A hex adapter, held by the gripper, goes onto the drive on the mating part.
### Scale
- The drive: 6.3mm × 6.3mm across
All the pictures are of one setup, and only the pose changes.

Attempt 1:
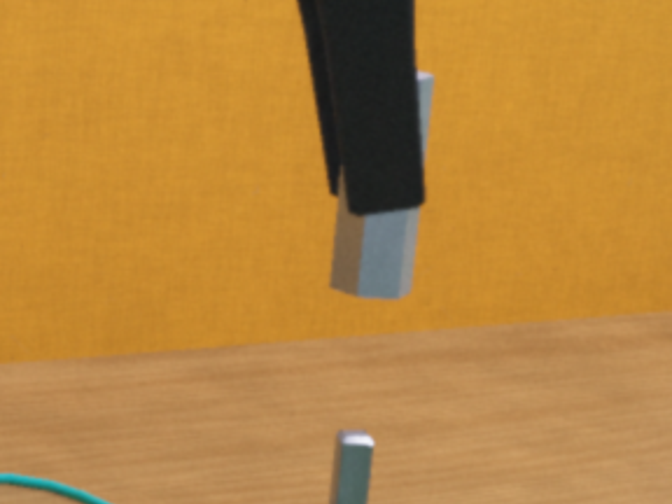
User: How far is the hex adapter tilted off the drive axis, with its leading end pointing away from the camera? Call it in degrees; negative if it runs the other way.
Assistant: 0.0
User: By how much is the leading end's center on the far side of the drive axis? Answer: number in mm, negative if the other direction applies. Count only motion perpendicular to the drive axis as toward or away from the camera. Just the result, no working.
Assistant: 0.0
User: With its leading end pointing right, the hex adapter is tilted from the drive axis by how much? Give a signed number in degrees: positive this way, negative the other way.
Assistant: 0.0
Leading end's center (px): (370,290)

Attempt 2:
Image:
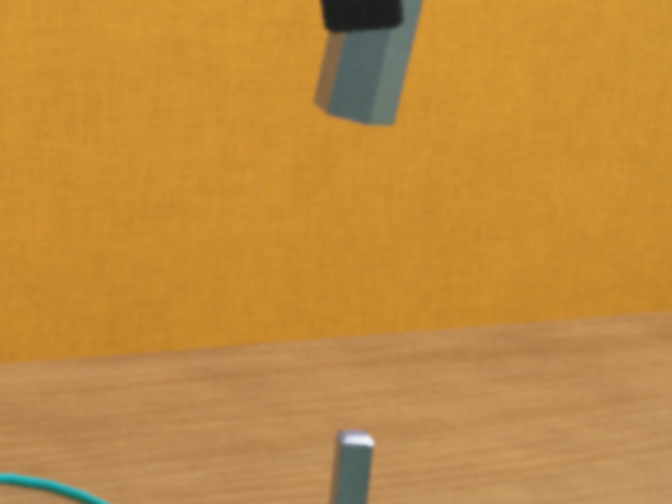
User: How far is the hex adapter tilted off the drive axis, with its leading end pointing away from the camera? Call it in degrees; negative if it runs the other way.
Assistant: 2.2
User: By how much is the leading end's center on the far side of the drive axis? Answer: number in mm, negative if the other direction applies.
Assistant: 6.2
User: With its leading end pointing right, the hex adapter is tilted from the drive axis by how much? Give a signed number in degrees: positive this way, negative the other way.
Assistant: -7.0
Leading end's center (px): (353,115)

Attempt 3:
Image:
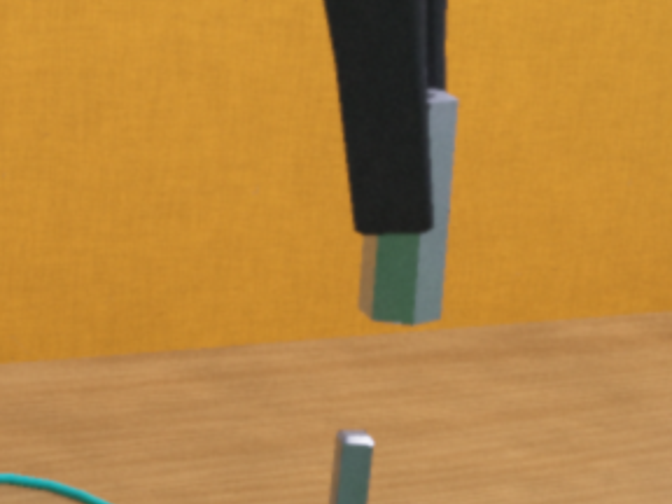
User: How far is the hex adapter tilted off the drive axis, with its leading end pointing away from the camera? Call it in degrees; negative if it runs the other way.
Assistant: 2.4
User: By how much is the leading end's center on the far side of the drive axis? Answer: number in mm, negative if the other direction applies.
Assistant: -7.2
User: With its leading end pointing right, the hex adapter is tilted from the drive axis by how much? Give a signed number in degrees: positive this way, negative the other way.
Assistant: 1.8
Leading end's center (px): (399,315)

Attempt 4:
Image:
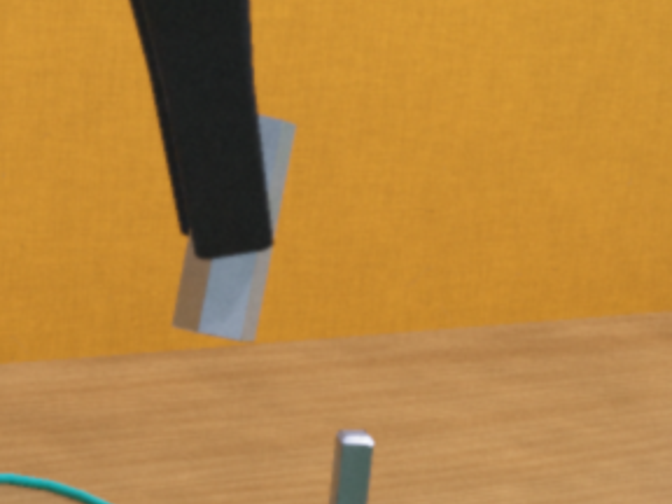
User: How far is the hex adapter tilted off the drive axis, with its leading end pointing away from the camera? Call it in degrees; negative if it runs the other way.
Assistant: -11.3
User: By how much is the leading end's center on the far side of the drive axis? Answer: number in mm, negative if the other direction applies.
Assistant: -4.6
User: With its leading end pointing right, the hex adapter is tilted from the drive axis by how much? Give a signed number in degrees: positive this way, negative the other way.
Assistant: -5.6
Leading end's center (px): (212,334)

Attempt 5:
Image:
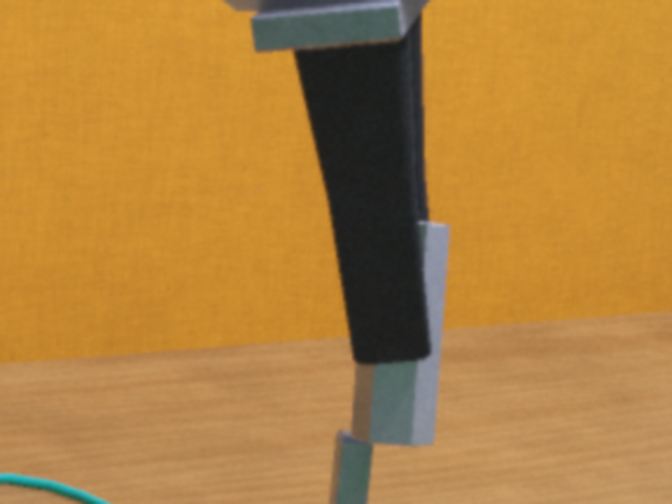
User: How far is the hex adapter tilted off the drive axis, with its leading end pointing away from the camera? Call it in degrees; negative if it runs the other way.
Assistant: -9.0
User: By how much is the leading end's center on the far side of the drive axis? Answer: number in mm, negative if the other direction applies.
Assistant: -9.6
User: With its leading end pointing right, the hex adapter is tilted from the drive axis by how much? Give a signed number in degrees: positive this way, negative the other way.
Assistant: 2.1
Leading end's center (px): (392,441)

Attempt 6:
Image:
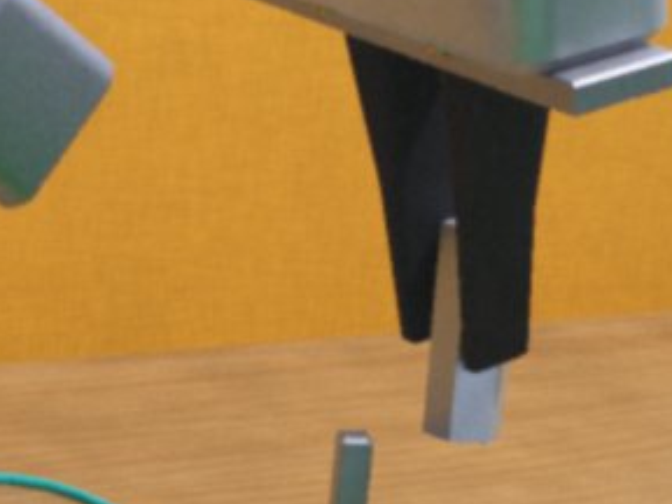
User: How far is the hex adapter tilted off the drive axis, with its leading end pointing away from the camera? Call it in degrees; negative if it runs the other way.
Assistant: -3.4
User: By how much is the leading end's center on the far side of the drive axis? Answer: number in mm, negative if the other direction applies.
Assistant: 5.2
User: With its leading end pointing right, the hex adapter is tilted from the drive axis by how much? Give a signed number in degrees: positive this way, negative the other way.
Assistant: 0.9
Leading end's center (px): (461,435)

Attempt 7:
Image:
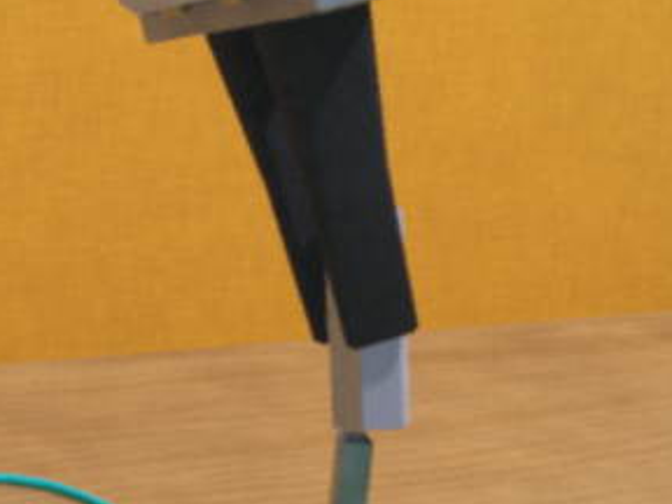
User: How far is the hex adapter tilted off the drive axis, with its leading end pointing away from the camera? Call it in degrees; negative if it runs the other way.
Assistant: -9.4
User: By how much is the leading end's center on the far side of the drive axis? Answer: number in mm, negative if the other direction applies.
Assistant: -1.6
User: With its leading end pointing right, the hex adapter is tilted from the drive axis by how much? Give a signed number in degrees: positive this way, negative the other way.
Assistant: 8.3
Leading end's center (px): (372,427)
